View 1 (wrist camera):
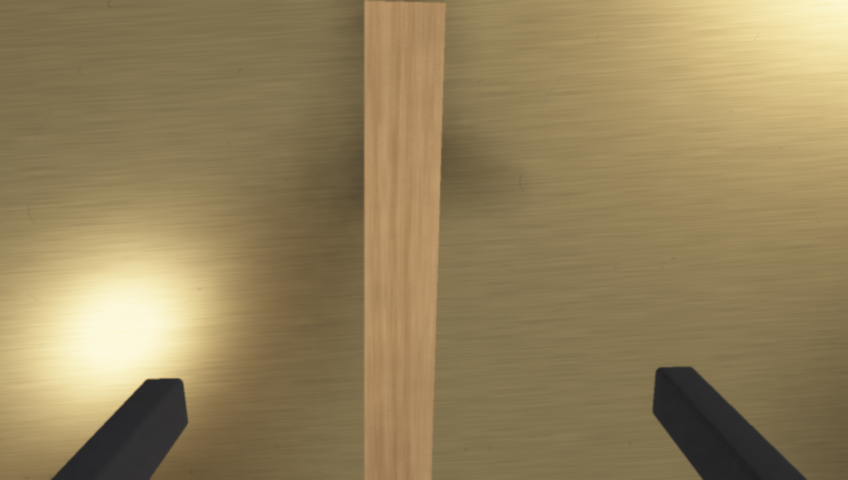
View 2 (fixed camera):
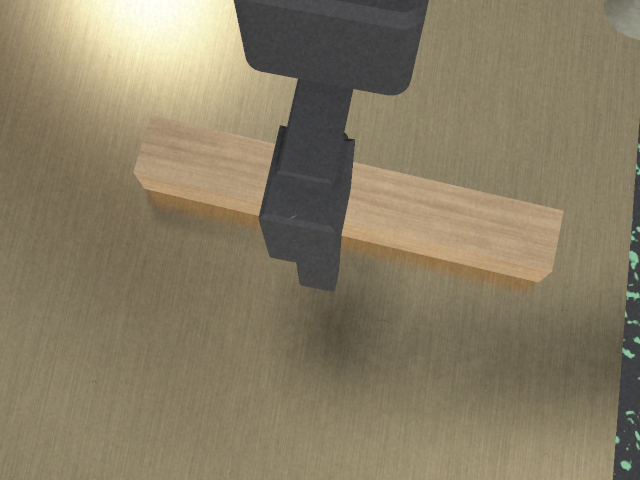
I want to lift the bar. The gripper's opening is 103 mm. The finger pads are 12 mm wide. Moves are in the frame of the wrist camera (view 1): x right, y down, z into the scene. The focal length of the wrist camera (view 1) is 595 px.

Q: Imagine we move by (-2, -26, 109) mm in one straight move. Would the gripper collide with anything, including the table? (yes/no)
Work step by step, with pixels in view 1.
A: Path of the gripper's tip: (420, 394) to (418, 259)
Height above the table: 133 mm to 21 mm
Nothing is in the way.
Answer: no

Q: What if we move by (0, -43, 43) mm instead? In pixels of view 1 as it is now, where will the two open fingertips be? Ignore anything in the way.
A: (246, 214) and (596, 207)

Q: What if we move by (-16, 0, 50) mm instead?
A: (200, 356) and (537, 348)

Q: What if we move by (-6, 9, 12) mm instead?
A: (183, 425) and (609, 415)

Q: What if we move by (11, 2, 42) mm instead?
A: (283, 368) and (634, 360)

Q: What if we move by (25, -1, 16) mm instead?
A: (314, 376) and (726, 367)

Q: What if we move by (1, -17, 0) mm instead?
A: (192, 323) and (656, 313)
